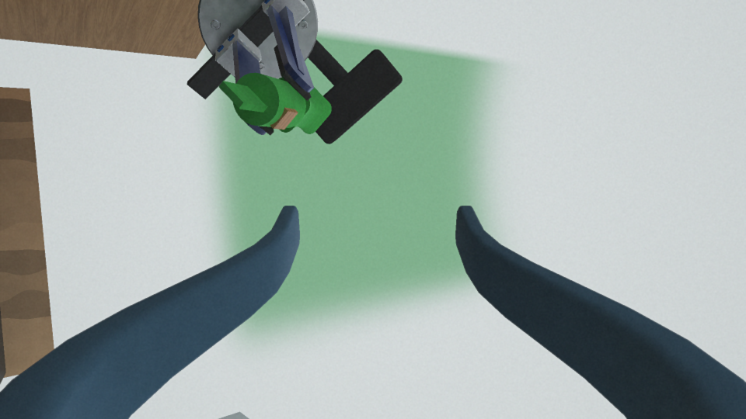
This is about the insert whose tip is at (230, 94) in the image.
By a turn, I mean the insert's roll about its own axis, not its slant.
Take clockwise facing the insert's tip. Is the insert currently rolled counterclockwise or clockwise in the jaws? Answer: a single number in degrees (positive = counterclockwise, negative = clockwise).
6

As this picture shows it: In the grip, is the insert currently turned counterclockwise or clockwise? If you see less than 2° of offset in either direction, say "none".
Counterclockwise

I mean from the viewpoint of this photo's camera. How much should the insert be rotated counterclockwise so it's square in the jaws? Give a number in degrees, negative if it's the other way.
-6

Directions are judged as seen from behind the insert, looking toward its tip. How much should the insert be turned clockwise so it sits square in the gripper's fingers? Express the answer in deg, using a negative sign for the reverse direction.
-6
